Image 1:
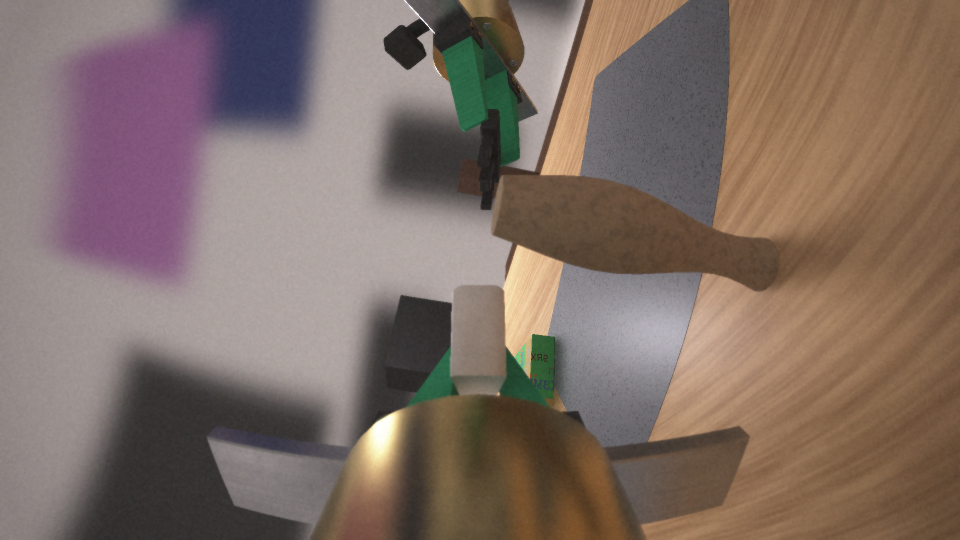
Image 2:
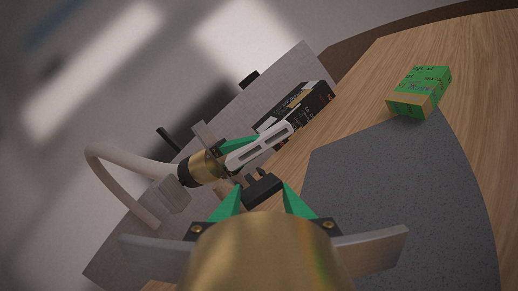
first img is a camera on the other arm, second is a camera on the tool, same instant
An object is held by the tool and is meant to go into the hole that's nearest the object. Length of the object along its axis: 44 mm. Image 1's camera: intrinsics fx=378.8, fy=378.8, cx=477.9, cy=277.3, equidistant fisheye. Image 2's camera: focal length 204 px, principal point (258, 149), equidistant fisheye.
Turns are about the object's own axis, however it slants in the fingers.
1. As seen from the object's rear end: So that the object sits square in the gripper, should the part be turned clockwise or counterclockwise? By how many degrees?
27° clockwise
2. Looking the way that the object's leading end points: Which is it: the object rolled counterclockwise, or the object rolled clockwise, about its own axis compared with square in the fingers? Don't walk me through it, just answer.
counterclockwise
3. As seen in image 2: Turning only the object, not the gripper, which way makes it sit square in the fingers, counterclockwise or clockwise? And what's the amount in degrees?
27° clockwise
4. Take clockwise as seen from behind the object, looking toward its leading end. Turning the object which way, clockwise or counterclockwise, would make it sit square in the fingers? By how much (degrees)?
27° clockwise
